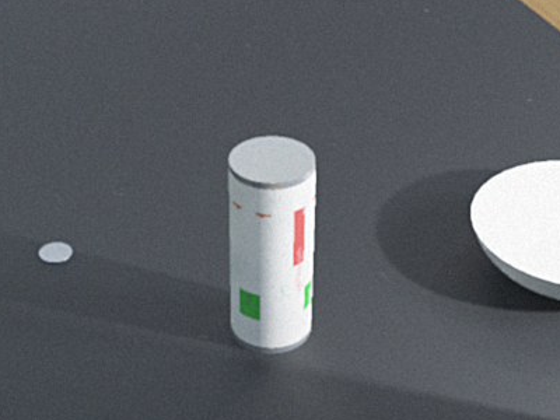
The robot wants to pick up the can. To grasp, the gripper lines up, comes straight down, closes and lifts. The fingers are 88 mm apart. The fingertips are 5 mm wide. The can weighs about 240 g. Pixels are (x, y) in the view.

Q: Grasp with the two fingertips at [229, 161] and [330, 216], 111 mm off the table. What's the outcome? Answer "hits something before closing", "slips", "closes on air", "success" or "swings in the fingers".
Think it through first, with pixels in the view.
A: Way in: clear.
The fingers overlap it by 23 mm from their tips.
Width at the pads: 52 mm
Once gripped, the pads press on it about 5° from head-on.
Weight: about 240 g
Center of mass: [271, 247], 5 mm horizontally from the middle of where it's gripped
The pads can hold that.
Answer: success
